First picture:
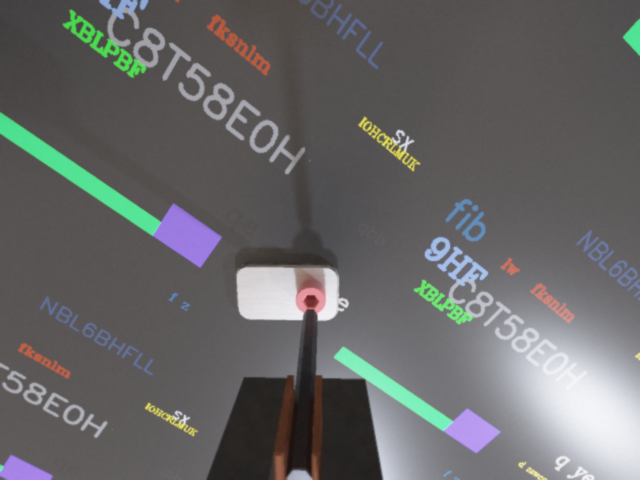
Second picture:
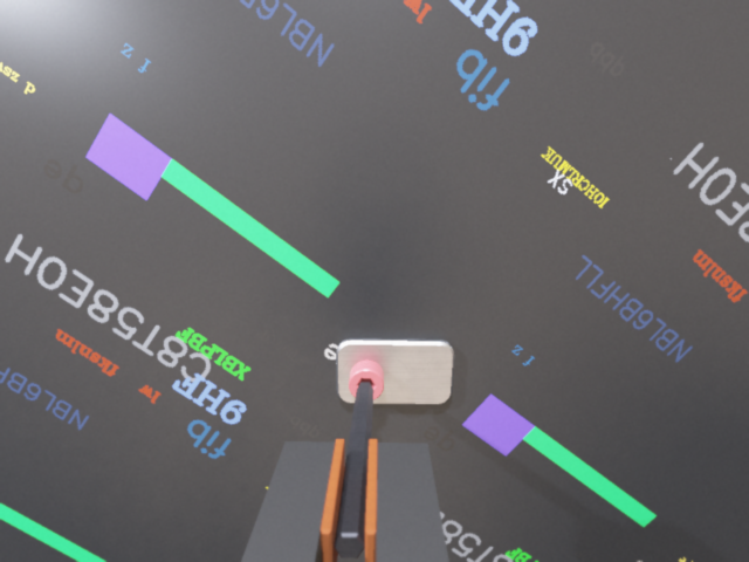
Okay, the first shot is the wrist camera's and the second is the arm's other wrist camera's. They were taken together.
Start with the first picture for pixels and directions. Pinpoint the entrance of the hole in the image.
(310, 301)

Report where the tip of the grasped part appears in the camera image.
(310, 314)

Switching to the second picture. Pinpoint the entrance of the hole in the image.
(366, 386)

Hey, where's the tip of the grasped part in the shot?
(365, 388)

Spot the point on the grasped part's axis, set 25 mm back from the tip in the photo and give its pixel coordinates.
(361, 424)

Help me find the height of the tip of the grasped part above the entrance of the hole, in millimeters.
6.9 mm

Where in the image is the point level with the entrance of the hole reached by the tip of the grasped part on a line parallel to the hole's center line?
(365, 380)

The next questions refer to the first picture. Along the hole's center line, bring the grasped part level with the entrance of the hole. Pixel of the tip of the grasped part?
(311, 306)

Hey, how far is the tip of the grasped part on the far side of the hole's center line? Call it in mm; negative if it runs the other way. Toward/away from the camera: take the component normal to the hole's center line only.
2.6

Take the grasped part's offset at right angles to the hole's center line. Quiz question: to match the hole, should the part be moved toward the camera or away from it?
Toward it

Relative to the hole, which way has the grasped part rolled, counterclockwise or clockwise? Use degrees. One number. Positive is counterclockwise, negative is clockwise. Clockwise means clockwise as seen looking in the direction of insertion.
0.0

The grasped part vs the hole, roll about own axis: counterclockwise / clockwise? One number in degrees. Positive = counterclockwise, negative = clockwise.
0.0

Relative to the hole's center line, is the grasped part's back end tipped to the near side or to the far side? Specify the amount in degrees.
far side, 3.7 degrees

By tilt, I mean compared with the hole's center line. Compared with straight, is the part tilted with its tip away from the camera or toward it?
It's tilted with its tip toward the camera.

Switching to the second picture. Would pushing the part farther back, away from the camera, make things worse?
No

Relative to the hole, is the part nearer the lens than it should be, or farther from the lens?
Nearer
